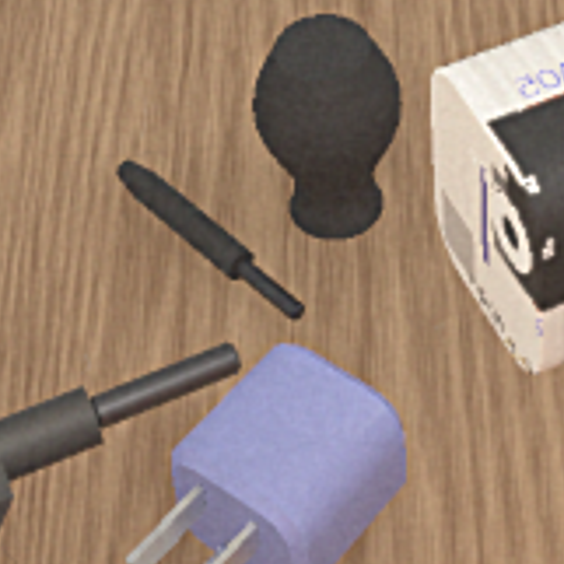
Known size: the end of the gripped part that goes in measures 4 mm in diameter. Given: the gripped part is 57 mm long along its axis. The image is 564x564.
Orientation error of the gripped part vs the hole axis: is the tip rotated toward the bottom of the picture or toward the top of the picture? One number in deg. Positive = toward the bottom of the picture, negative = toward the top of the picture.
0
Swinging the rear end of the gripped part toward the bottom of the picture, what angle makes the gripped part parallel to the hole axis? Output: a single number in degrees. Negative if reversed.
0
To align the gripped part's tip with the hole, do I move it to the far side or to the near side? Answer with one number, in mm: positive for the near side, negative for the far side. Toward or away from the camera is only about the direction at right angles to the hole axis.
2.1
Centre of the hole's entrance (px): (510, 232)
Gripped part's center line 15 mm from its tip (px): (117, 404)
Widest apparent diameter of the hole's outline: 39 px
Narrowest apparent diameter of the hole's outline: 11 px
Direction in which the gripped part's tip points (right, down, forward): [0.89, -0.29, 0.34]
